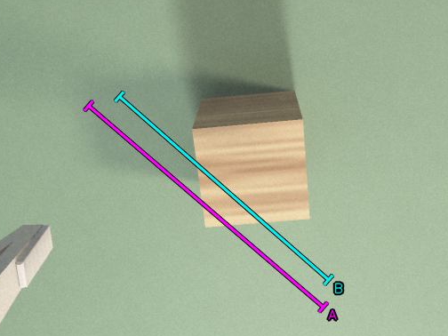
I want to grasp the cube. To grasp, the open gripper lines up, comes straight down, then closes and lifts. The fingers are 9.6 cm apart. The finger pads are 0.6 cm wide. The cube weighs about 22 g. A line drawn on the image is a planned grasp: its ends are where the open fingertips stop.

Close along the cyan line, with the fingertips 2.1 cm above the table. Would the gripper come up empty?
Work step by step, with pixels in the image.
Open fingertips: (119, 96) and (328, 279)
Way in: clear.
The fingers overlap it by 1.2 cm from their tips.
They meet a corner or a slope.
That's too steep for friction to hold.
Answer: Yes
